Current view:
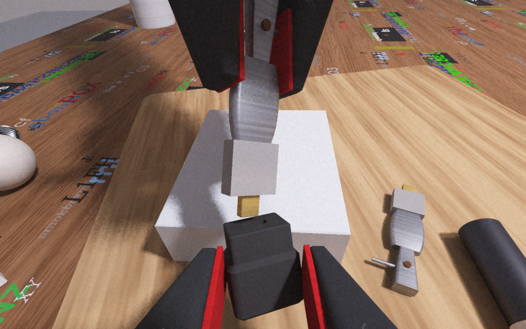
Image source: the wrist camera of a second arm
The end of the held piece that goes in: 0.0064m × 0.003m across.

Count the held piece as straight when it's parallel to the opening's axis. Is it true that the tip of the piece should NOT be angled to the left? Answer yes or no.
yes
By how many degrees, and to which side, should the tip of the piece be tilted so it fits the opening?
12° to the right
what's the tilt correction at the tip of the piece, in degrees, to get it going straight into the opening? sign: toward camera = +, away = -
-2°
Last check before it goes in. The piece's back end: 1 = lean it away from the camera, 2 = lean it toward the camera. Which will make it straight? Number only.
2
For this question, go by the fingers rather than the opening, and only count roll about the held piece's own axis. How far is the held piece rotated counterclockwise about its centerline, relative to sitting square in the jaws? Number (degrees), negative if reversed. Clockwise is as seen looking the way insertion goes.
0
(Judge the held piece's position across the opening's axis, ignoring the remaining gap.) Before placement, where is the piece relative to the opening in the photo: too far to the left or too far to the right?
It's too far to the left.
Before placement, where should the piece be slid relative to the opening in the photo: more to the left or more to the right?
It should be slid more to the right.
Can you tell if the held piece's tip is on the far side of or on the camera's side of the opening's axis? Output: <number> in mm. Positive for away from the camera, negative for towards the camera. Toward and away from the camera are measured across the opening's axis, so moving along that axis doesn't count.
2.4
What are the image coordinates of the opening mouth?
(254, 223)
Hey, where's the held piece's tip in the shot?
(247, 215)
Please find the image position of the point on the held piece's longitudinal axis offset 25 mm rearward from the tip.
(252, 134)
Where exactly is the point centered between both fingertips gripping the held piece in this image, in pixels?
(254, 91)
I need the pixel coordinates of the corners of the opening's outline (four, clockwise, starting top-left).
(241, 224), (264, 218), (268, 222), (244, 227)
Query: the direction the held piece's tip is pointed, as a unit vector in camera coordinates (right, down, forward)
[-0.07, 1.00, 0.04]
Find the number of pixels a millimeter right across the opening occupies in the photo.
3.3
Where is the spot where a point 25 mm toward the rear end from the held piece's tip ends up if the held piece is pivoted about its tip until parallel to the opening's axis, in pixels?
(236, 134)
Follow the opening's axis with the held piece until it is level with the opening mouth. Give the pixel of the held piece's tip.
(248, 221)
